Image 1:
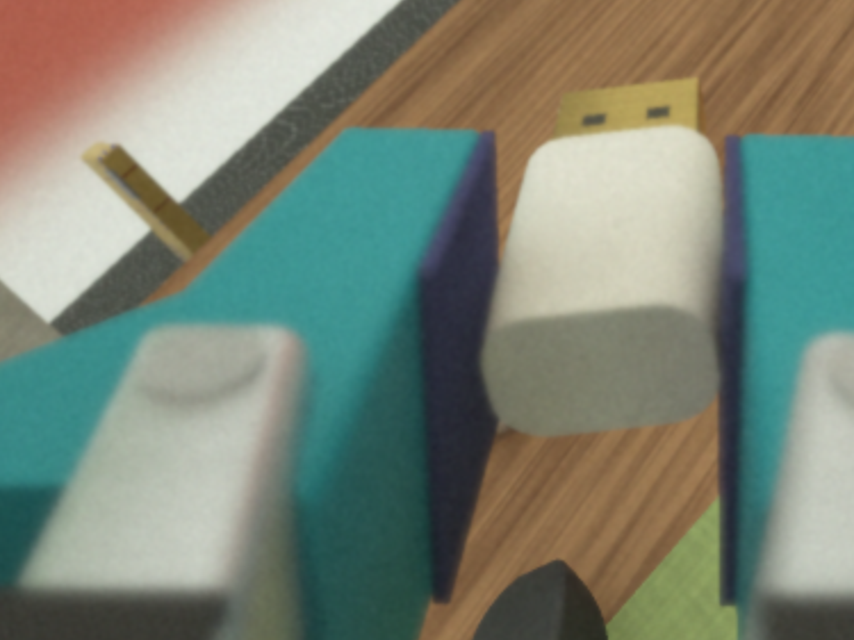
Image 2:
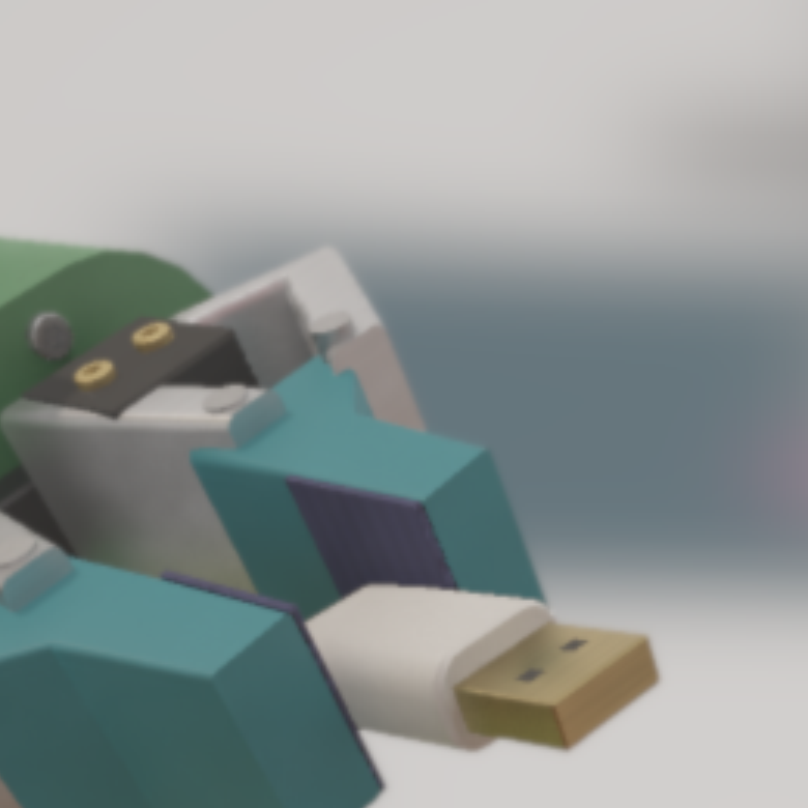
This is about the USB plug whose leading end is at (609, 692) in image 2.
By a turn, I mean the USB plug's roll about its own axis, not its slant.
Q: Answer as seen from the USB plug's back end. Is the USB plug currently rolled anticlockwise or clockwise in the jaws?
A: anticlockwise
